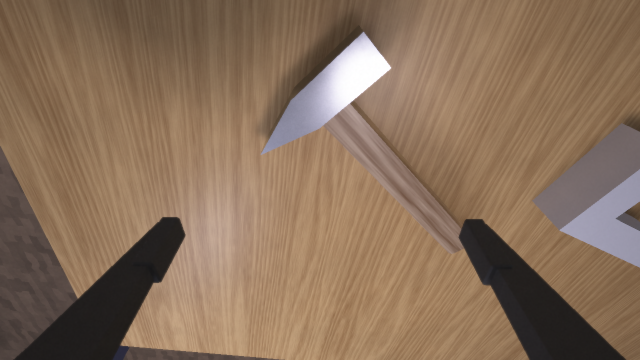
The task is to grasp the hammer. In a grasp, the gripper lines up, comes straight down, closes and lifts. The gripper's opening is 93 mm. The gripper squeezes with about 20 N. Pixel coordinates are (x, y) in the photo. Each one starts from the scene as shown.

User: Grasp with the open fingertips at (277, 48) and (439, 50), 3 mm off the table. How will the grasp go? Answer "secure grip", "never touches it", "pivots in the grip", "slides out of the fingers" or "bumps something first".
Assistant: slides out of the fingers

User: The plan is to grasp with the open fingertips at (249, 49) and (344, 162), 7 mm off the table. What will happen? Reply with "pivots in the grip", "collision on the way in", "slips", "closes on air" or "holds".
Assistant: holds
